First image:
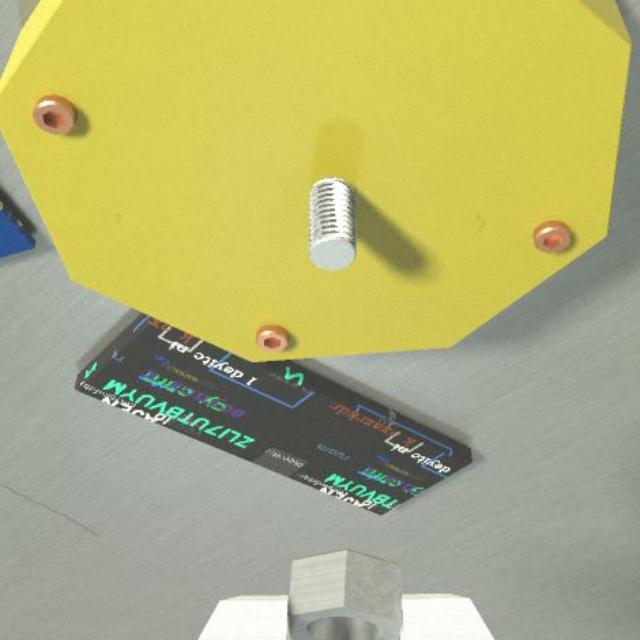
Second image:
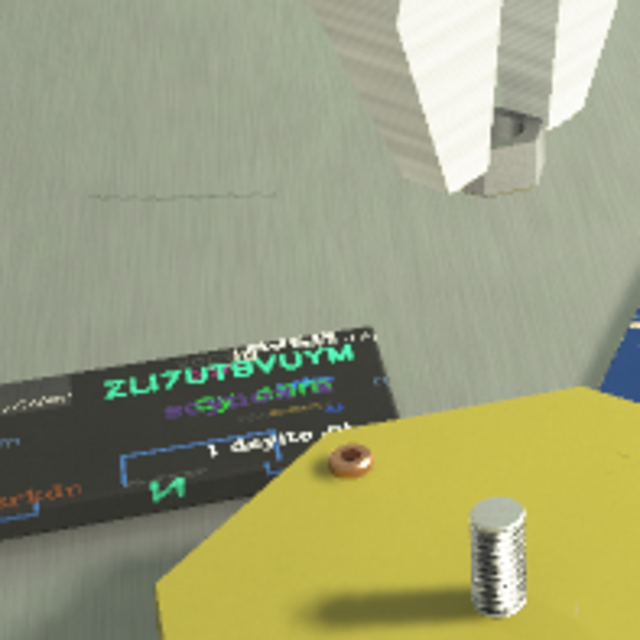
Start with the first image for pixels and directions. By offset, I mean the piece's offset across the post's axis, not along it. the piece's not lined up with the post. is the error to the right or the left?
to the right

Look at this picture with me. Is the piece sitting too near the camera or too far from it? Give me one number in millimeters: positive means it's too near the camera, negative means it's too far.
+1 mm

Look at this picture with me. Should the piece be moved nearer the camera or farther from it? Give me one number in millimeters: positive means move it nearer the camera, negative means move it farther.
-1 mm

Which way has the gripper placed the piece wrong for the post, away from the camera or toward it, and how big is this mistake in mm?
Toward the camera, 1 mm.

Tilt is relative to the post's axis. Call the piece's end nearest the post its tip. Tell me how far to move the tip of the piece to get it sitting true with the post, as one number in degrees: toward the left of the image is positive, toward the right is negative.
4°

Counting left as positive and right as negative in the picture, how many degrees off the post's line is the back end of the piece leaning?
4°

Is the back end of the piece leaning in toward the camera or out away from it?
away

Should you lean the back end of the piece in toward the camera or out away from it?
toward

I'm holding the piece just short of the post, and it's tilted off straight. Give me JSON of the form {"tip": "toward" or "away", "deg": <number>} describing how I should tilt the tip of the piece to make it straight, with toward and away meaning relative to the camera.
{"tip": "away", "deg": 3}
